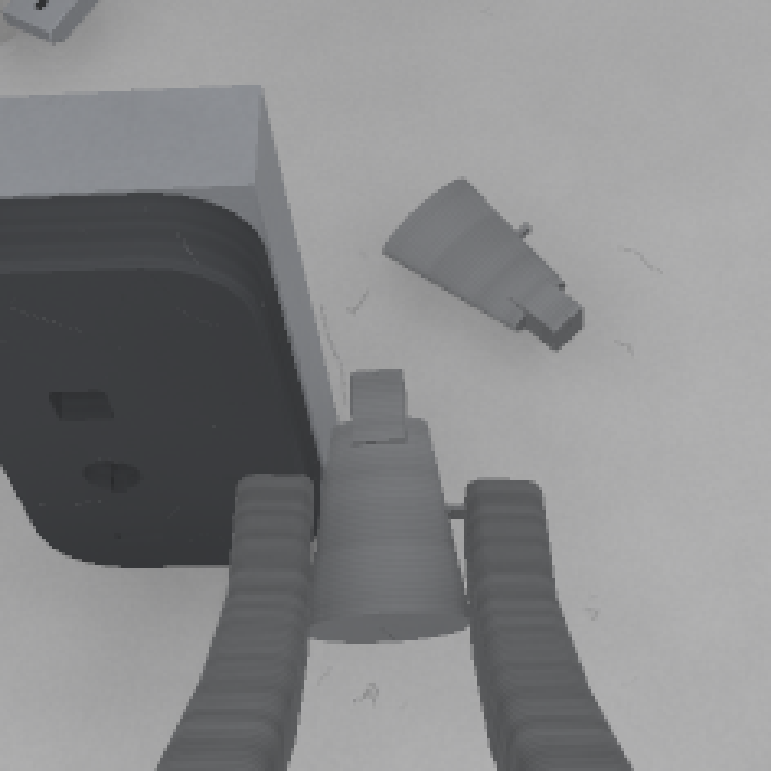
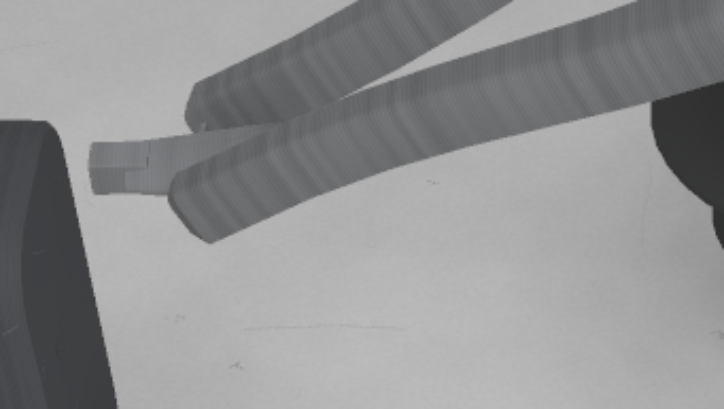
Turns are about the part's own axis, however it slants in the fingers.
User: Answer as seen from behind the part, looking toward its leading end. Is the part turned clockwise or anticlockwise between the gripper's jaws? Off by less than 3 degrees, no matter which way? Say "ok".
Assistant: anticlockwise
